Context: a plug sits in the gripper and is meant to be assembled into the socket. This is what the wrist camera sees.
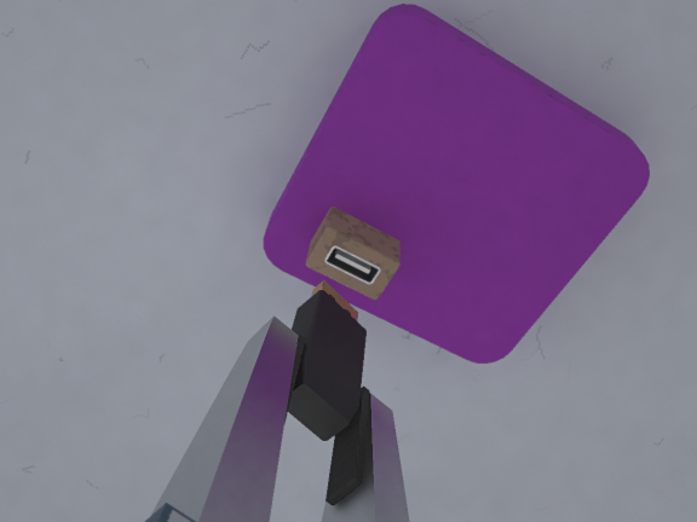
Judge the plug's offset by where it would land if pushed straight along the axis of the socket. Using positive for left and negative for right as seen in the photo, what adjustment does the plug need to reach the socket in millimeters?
-3 mm
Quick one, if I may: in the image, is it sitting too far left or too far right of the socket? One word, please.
left
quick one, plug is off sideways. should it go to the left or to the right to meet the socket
to the right
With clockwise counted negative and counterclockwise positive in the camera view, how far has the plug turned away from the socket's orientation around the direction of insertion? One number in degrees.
-17.6°
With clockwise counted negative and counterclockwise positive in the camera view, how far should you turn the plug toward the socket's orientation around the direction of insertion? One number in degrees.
+17.6°
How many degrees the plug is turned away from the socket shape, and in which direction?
17.6° clockwise
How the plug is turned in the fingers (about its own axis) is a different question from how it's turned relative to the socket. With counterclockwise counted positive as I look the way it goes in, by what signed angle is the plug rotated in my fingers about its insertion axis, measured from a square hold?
-3.4°
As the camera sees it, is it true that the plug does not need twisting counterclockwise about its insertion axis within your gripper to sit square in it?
No
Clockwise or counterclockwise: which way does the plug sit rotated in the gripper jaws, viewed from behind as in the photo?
Clockwise
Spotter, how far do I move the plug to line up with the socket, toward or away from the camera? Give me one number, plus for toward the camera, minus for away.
+4 mm
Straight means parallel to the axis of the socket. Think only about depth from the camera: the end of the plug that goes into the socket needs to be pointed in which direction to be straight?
Toward the camera
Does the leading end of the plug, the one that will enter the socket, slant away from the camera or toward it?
away
